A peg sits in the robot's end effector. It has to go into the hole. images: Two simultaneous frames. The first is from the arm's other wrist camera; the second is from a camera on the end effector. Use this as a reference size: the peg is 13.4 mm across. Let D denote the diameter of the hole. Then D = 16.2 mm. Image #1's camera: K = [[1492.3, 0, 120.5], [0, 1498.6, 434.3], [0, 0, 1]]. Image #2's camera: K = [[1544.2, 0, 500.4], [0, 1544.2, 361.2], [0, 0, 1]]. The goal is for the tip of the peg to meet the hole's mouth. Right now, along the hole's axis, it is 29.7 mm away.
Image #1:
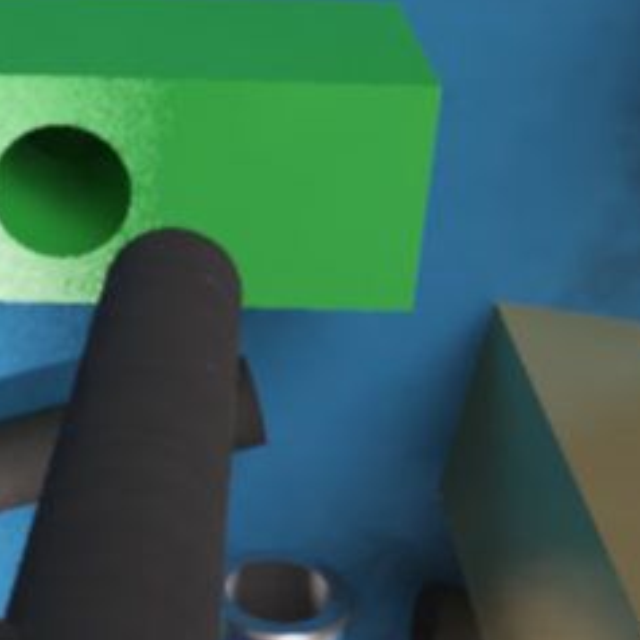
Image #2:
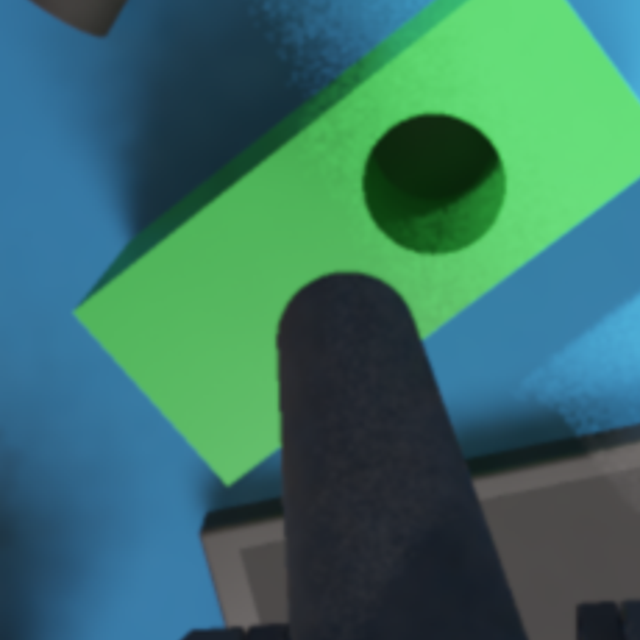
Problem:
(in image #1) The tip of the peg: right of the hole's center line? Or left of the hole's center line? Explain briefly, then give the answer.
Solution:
Tip at [172, 293], hole at [60, 192]
Gap along the axis ≈ 29.7 mm
Pushed straight in, it lands at [169, 179]
Its miss has a component of 108.0 px right
Scale that way ≈ 8.87 px/mm
Offset = 108.0 / 8.87 = 12.2 mm
So: right
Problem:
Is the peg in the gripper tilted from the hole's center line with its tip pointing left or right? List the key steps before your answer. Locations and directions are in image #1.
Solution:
Tip at [172, 293]
50 mm back along its center line: [121, 576]
If it were straight, that would be at [180, 618]
The difference has a component of 62.7 px left
At about 15.12 px/mm, that's 62.7 / 15.12 = 4.1 mm
Its rear end leans asin(4.1 / 50) = 5° that way, so its tip points right
So: right
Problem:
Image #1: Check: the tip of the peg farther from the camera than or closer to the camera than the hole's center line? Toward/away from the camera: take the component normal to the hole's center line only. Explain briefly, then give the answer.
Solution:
Tip at [172, 293], hole at [60, 192]
Gap along the axis ≈ 29.7 mm
Pushed straight in, it lands at [169, 179]
Its miss has a component of 19.8 px closer to the camera
Scale that way ≈ 8.4 px/mm
Offset = 19.8 / 8.4 = 2.4 mm
So: closer
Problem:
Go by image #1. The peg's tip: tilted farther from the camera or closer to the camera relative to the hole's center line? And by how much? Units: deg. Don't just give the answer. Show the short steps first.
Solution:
If it were straight, the peg would be seen about 25° from end-on
It's seen about 22° from end-on
Its rear end leans 25 - 22 = 3° closer to the camera, so its tip points farther from the camera
So: 3° farther
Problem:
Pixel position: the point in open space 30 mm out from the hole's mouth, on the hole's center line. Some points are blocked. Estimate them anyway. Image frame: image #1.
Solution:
[44, 309]
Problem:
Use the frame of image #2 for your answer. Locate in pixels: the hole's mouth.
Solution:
[434, 184]
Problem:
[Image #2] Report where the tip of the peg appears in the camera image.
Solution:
[346, 339]
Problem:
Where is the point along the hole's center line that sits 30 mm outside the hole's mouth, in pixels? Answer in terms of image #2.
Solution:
[436, 247]
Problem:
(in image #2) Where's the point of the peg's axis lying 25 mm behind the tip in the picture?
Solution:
[364, 429]
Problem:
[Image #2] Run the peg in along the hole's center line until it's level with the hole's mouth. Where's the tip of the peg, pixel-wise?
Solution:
[359, 263]
